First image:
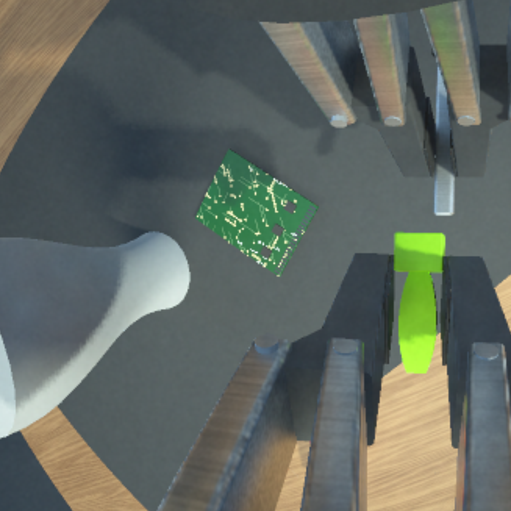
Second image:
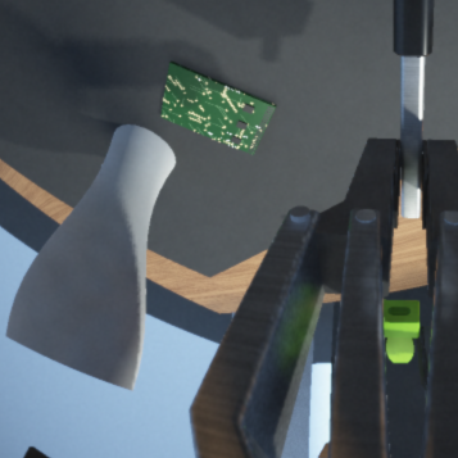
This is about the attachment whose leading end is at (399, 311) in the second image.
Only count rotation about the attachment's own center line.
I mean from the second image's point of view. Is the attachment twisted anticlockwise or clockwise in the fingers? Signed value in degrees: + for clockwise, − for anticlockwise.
7.5
